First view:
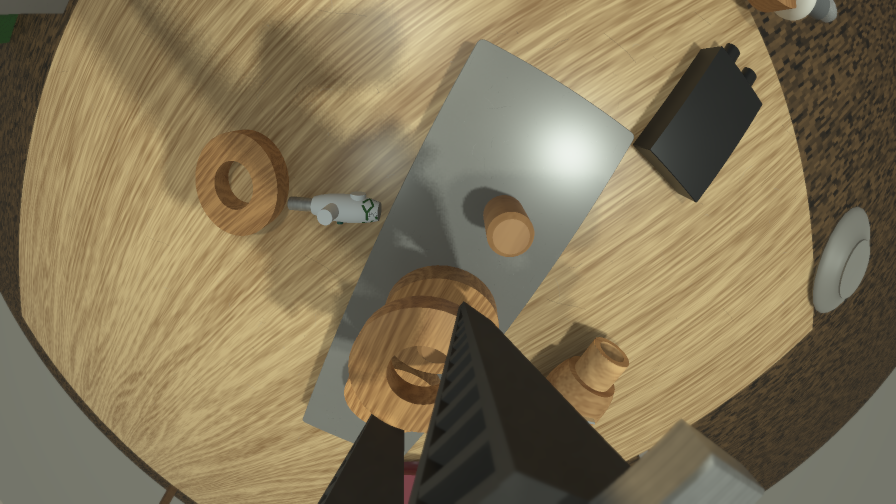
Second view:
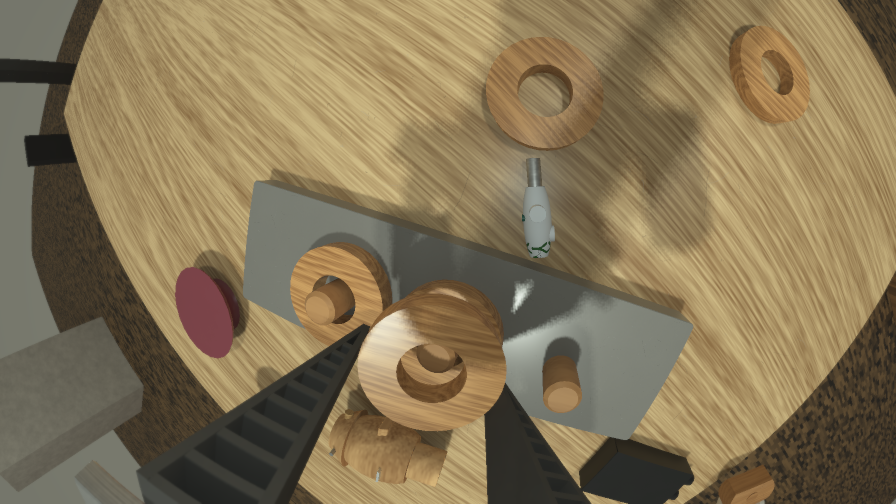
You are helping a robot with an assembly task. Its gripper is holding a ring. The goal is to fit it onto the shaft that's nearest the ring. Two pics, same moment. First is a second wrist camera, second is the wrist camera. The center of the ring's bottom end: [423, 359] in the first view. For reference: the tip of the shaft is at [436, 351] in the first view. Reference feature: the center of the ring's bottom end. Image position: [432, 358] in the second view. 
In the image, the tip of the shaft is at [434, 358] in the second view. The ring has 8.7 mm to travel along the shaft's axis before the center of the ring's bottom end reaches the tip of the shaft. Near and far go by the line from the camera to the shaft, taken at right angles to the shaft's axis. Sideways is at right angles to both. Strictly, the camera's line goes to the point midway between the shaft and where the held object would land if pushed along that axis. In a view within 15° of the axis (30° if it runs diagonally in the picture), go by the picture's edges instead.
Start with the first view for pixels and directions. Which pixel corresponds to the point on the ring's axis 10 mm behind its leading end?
[421, 372]
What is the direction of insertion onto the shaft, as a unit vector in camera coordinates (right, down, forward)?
[0.04, -0.40, 0.92]
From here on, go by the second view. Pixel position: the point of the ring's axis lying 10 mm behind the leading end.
[431, 370]
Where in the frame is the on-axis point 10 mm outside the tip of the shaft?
[428, 369]
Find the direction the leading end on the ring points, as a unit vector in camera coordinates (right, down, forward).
[0.00, -0.19, 0.98]
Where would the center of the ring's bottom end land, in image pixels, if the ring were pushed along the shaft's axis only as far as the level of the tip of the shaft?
[438, 348]
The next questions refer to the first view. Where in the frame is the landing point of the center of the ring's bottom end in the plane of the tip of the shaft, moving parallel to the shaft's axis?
[425, 346]
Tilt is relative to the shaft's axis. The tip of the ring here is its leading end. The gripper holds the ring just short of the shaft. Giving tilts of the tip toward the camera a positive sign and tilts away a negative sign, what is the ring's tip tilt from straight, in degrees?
-13°
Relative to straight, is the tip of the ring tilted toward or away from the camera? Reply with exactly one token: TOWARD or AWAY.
AWAY
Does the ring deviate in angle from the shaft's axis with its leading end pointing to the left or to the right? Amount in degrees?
Left, 1°
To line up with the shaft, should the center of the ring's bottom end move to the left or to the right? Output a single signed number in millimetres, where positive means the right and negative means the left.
4.9
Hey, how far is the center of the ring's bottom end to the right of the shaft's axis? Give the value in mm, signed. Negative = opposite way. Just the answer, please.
-4.9
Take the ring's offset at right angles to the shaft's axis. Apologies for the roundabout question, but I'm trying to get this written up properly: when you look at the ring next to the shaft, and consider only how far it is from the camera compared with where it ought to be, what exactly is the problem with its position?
It's too close to the camera
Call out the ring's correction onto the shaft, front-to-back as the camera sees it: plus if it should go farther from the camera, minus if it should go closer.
+2.1 mm
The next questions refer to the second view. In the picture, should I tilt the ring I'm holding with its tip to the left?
No
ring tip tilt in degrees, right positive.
-11
